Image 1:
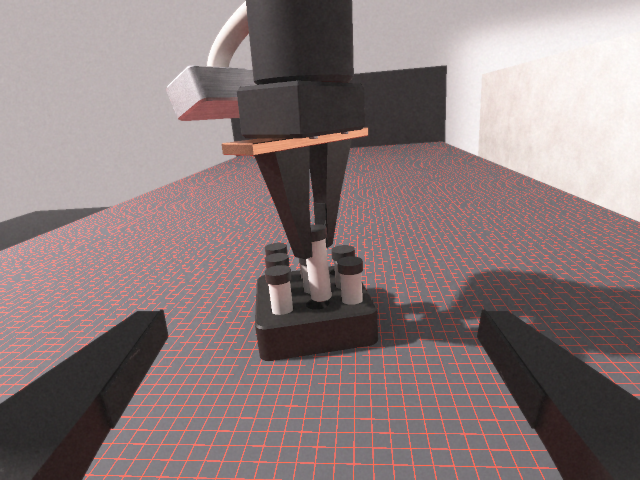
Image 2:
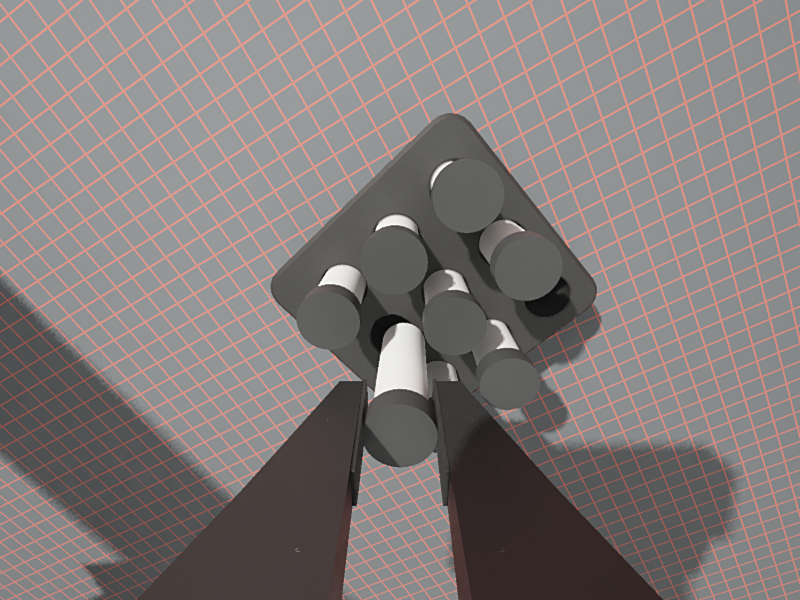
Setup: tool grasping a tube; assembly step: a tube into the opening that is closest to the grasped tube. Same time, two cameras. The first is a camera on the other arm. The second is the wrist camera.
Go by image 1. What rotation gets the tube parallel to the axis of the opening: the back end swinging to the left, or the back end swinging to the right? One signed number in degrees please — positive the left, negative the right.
-2
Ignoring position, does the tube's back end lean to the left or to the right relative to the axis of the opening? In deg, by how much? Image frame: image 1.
left, 2°
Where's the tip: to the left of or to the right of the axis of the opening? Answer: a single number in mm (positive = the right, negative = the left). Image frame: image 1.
3.1
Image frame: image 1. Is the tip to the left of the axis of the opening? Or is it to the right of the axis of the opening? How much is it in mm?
right, 3.1 mm
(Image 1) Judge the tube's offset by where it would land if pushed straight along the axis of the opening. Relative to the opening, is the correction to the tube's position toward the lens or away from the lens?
Toward the lens
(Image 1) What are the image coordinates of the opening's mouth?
[317, 303]
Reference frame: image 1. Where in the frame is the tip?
[321, 297]
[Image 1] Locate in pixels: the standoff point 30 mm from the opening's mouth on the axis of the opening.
[314, 264]
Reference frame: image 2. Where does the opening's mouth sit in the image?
[392, 335]
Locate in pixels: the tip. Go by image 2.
[403, 341]
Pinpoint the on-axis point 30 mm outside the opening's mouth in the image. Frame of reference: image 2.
[389, 380]
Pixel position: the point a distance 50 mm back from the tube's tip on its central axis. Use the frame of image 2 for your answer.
[399, 430]
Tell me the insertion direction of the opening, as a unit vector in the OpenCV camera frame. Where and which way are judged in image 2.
[0.01, -0.36, 0.93]
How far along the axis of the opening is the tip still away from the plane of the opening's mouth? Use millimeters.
2.9 mm
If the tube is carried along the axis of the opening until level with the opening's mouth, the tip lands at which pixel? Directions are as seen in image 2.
[403, 337]
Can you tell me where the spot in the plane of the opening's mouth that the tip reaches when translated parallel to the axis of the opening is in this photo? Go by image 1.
[321, 301]
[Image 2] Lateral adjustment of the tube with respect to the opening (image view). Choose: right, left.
Left
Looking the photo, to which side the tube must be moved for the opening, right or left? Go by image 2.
Left
